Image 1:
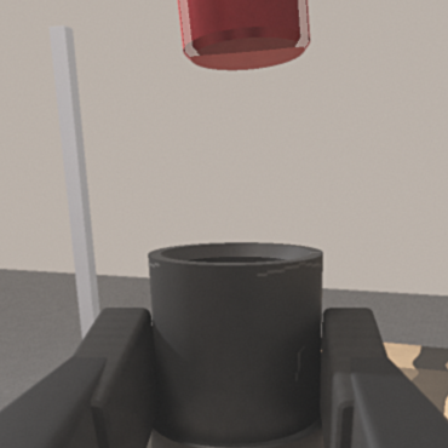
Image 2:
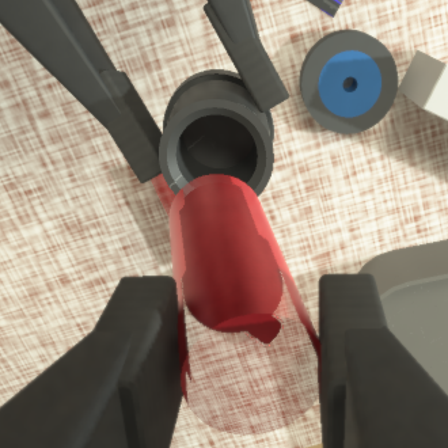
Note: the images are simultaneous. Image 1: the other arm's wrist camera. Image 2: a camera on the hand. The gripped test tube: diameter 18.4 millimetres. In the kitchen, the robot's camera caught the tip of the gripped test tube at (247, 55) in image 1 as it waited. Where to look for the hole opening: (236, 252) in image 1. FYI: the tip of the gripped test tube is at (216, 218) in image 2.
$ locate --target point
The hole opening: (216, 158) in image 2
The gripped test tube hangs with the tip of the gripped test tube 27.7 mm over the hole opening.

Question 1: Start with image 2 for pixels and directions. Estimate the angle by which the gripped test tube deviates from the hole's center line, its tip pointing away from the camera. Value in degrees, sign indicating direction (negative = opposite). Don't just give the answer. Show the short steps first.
Tip at (216, 218)
50 mm back along its center line: (250, 355)
If it were straight, that would be at (207, 352)
The difference has a component of 2.0 px farther from the camera
At about 6.49 px/mm, that's 2.0 / 6.49 = 0.3 mm
Its back end leans asin(0.3 / 50) = 0° that way
=> 0
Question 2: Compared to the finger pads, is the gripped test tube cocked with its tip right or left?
left
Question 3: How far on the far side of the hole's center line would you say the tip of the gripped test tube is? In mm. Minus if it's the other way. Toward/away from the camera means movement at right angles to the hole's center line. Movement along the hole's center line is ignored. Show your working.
Image 2: tip at (216, 218), hole at (216, 158)
Image 1: tip at (247, 55), hole at (236, 252)
Let g be the gap along the axis, d the offset away from image 2's camera, and s the offset to the right in image 2
s ≈ 0.8 mm
In image 2 it looks 11.4 mm out along the axis: 0.26 g + 0.96 d - 0.01 s = 11.4
In image 1 it looks 28.0 mm out along the axis: 0.99 g + 0.1 d + 0.08 s = 28.0
Solving: g = 27.8 mm, d = 4.4 mm
=> +4.4
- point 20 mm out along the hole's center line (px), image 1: (233, 110)
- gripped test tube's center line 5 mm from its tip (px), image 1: (244, 17)
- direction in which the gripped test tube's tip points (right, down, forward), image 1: [0.09, 0.97, 0.23]
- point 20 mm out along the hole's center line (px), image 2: (214, 184)
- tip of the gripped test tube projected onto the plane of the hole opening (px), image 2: (218, 177)
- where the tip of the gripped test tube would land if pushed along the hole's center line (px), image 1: (250, 248)
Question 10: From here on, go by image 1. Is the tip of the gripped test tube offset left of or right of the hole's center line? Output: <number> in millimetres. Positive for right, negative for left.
+2.2
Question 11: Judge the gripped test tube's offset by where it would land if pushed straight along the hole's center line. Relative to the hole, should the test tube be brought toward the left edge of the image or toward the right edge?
It should be brought toward the left edge.
